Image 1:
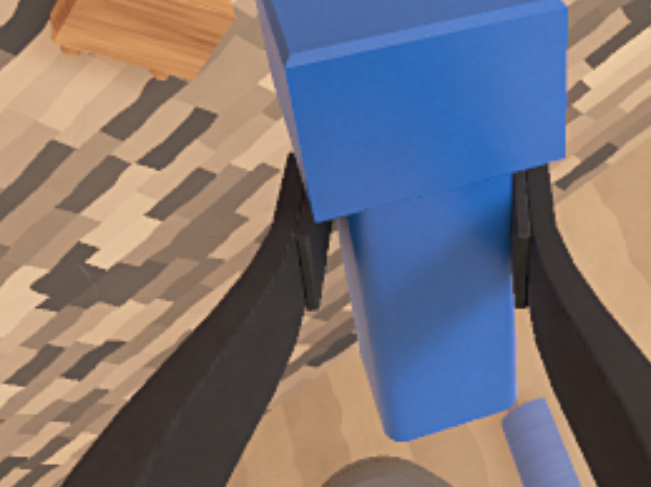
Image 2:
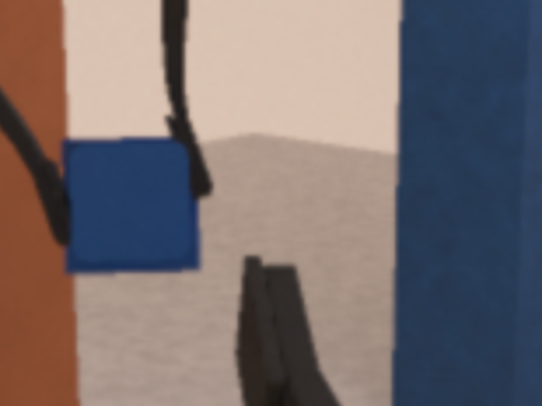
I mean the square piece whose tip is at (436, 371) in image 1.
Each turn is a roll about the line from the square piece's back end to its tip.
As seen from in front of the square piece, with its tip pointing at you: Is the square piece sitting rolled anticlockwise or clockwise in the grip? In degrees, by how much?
18 degrees clockwise
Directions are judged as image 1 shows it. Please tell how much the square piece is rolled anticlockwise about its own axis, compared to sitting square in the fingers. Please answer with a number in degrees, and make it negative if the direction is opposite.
18
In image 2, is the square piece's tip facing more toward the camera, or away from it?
toward
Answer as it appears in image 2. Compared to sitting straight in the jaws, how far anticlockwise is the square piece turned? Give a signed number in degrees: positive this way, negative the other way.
-18
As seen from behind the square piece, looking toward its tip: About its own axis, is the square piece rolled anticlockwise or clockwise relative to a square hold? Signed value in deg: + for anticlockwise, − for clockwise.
18
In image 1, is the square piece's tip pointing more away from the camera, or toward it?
away
